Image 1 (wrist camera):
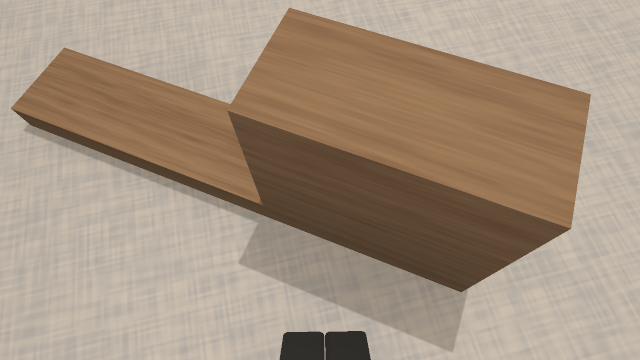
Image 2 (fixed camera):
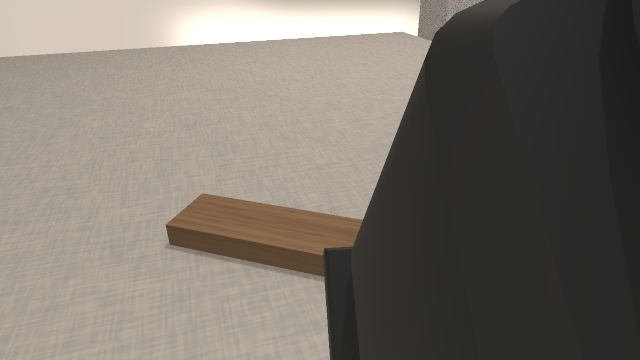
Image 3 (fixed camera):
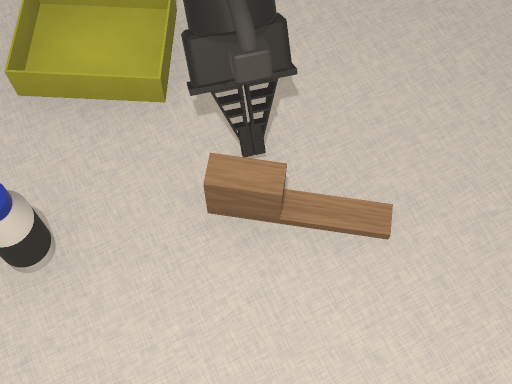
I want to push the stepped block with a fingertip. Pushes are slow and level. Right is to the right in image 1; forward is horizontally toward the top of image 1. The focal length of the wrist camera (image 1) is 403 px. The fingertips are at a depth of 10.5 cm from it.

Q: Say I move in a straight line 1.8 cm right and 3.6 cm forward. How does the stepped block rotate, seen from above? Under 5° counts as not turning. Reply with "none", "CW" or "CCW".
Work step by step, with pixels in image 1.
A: The push goes from [324, 345] to [384, 216].
In image 1, it goes mostly up.
The center of mass is at [328, 159]. Projected to the push's height, it's at [327, 179].
The push's line passes right of the center of mass.
Pushing up, right of the center of mass, turns it counterclockwise.
Answer: CCW
